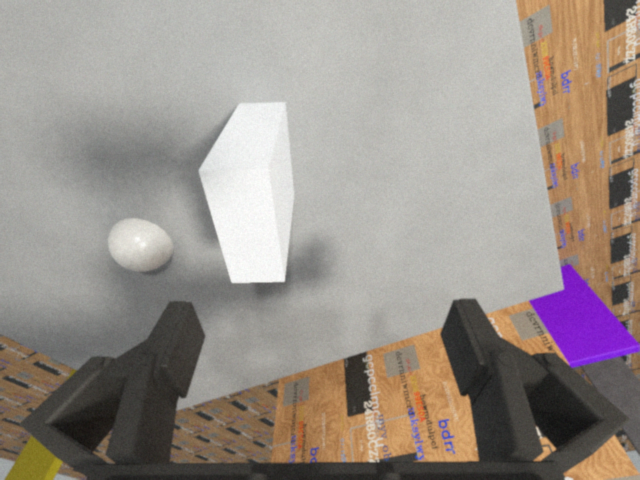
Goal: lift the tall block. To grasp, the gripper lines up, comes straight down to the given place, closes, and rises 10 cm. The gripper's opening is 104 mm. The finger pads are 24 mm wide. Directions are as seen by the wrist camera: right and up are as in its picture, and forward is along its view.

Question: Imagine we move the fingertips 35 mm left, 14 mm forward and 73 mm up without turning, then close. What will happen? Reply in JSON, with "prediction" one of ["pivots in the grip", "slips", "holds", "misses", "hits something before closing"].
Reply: {"prediction": "holds"}
